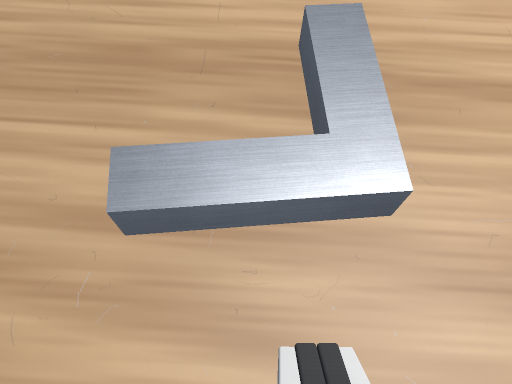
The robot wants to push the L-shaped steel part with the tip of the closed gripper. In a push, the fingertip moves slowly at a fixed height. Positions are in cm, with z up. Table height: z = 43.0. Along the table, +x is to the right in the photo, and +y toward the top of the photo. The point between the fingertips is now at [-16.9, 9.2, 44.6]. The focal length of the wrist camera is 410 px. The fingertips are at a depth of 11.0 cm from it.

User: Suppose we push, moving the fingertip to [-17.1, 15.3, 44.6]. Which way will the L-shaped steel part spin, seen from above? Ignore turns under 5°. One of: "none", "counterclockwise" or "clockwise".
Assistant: none

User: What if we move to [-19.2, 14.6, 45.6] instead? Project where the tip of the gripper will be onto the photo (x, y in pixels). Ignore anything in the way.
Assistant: [233, 169]
